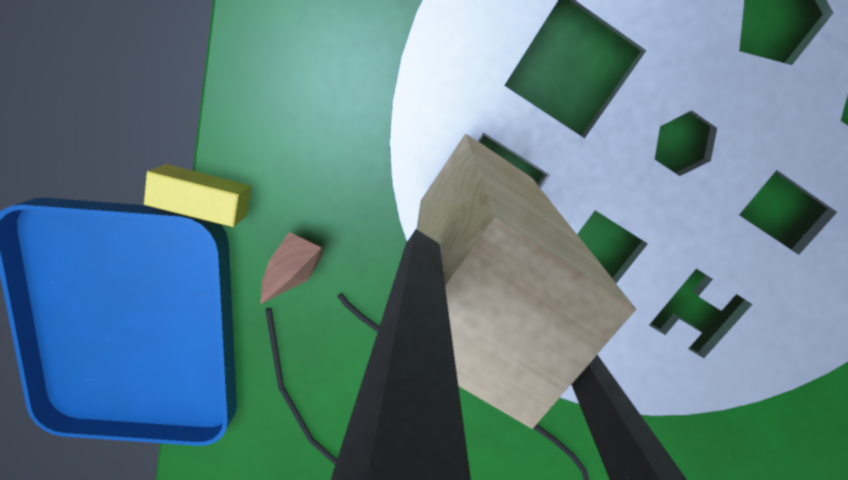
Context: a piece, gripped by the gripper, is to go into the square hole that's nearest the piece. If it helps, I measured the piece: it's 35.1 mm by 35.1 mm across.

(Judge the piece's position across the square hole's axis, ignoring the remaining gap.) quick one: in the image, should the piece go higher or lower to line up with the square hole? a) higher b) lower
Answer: b
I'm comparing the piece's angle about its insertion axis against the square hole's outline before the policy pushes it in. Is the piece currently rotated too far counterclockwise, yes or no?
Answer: No.
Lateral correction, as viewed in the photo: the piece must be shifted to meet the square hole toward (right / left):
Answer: Right
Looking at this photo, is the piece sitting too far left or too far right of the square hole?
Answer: It's sitting too far left.
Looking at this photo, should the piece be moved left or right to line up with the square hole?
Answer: It should be moved right.
